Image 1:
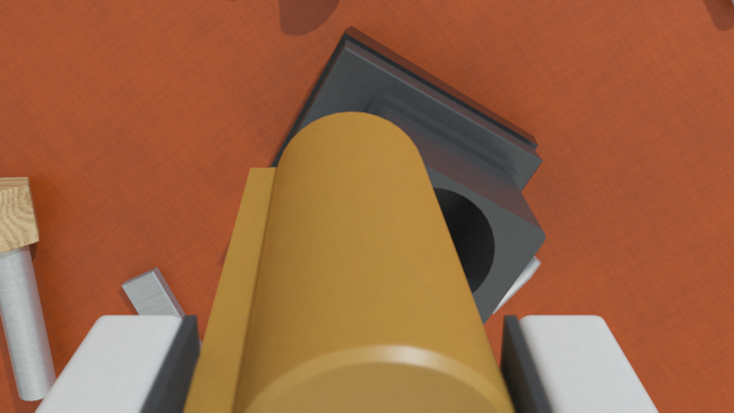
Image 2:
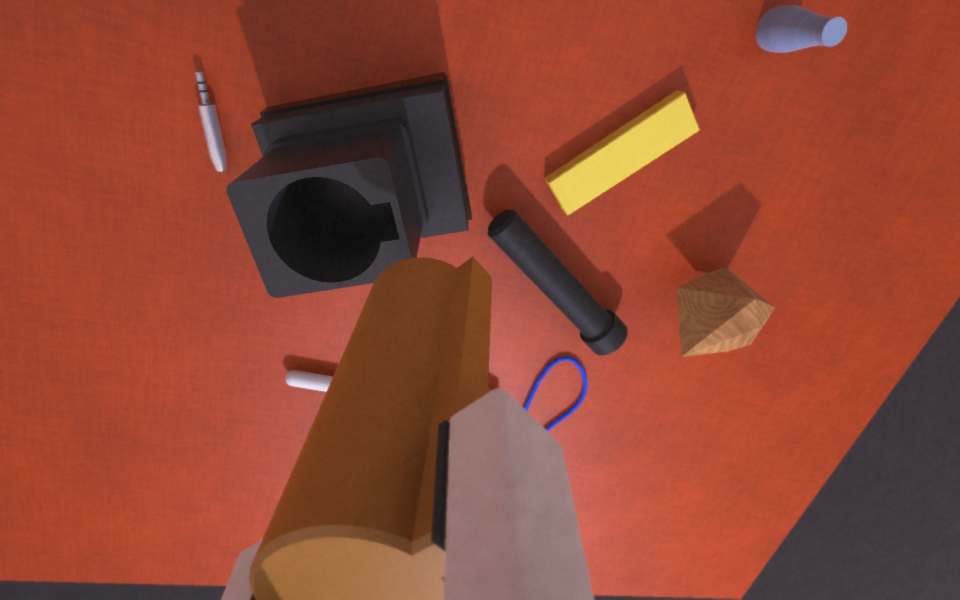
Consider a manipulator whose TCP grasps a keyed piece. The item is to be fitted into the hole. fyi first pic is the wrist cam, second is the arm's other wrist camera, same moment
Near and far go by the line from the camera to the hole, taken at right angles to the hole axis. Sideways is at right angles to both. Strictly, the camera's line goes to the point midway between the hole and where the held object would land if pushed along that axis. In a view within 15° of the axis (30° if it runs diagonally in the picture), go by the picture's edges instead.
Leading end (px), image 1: [350, 182]
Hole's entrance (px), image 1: [426, 251]
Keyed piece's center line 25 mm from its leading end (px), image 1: [355, 228]
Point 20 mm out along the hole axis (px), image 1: [432, 283]
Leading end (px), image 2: [425, 306]
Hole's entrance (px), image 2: [324, 232]
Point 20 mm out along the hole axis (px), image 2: [309, 256]
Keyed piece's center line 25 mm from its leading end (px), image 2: [413, 353]
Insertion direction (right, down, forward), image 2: [-0.02, -0.50, 0.87]
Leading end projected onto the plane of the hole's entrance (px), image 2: [431, 262]
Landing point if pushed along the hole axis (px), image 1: [353, 143]
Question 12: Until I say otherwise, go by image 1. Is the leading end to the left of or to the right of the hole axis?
Left
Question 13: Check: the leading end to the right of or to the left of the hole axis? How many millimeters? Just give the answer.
Left, 18 mm
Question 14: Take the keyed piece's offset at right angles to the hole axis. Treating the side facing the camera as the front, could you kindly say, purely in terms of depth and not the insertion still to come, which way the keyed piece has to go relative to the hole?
Toward the back
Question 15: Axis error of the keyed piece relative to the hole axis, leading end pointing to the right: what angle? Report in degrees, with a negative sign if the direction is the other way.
-2.9
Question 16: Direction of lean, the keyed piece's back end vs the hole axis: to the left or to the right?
Right
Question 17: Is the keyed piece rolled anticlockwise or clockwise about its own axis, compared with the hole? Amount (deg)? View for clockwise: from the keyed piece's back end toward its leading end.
Anticlockwise, 29.9°
